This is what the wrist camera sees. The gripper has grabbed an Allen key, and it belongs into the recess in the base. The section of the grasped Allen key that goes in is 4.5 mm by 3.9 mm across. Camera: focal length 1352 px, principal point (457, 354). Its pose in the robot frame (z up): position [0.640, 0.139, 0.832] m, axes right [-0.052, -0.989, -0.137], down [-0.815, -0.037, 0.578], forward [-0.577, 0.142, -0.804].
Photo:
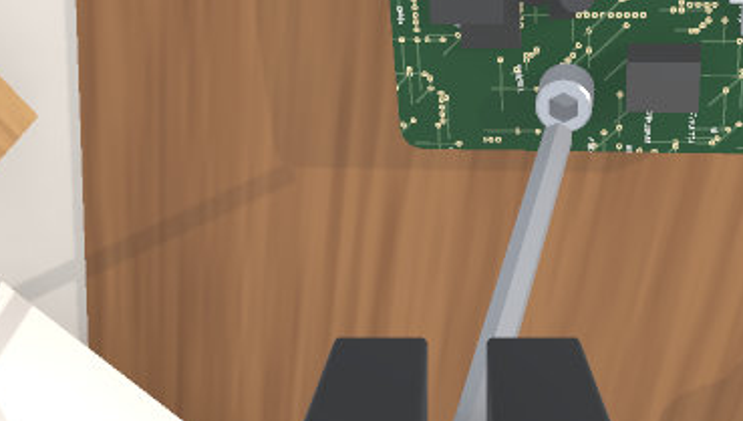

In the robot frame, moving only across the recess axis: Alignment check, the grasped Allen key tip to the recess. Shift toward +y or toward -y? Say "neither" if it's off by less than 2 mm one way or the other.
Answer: neither

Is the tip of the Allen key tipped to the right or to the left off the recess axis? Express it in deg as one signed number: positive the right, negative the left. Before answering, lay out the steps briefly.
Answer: Tip at (558, 135)
50 mm back along its center line: (494, 353)
If it were straight, that would be at (525, 332)
The difference has a component of 27.2 px to the left
At about 8.75 px/mm, that's 27.2 / 8.75 = 3.1 mm
Its tail end leans asin(3.1 / 50) = 4° that way, so its tip points to the right
=> 4

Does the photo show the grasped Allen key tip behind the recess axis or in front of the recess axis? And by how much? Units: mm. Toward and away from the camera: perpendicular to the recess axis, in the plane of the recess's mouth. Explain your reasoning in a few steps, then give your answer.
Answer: Tip at (558, 135), recess at (563, 107)
Gap along the axis ≈ 9.5 mm
Pushed straight in, it lands at (563, 106)
Its miss has a component of 1.2 px toward the viewer
Scale that way ≈ 6.18 px/mm
Offset = 1.2 / 6.18 = 0.2 mm
=> in front, 0.2 mm

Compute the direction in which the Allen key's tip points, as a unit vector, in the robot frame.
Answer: [0.07, -0.07, -1.00]

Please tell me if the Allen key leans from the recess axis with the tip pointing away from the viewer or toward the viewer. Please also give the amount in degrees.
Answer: toward, 4 deg

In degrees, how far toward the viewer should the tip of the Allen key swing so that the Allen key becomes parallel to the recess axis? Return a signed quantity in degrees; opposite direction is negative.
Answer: -4

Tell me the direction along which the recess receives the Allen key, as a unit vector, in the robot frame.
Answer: [0.00, 0.00, -1.00]

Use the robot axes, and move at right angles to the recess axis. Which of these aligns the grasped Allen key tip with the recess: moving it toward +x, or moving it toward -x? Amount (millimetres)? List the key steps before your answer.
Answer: Move to the right ≈ 0.0 mm, along [-0.16, -0.99, 0.00]
Move away from the viewer ≈ 0.2 mm, along [-0.99, 0.16, 0.00]
x: 0.0 × -0.16 + 0.2 × -0.99 = -0.2 mm
=> -x, 0.2 mm

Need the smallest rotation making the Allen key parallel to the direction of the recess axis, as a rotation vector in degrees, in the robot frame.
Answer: [4, 4, 0]
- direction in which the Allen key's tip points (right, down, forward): [0.21, -0.63, 0.75]
